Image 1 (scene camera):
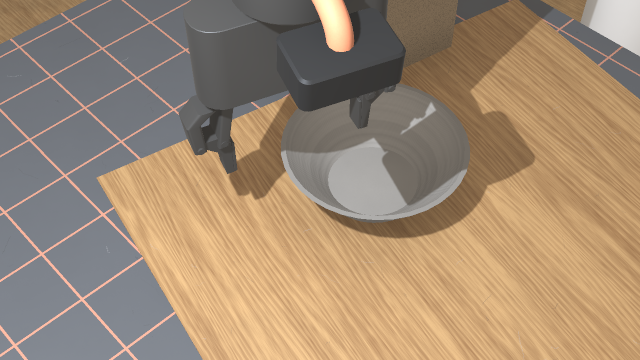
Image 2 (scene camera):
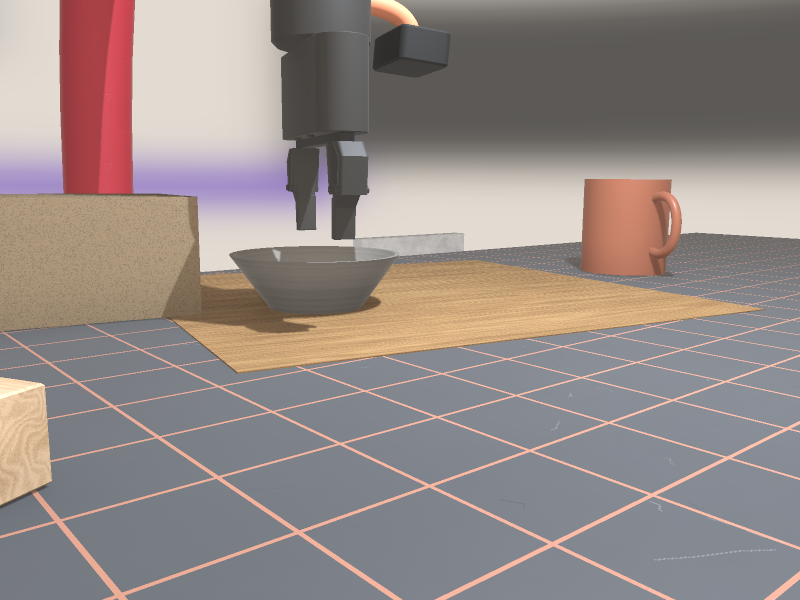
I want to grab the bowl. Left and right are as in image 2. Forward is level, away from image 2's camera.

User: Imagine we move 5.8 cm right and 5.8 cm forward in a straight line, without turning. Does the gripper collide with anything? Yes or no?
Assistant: No
